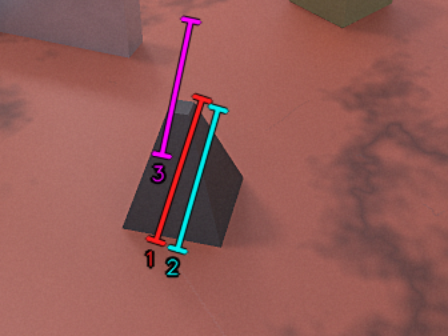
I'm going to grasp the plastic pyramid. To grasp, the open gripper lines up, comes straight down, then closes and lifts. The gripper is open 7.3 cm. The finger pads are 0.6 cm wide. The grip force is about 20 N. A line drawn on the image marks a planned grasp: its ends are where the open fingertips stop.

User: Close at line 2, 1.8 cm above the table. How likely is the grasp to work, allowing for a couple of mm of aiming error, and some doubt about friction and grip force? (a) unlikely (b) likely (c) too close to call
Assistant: b
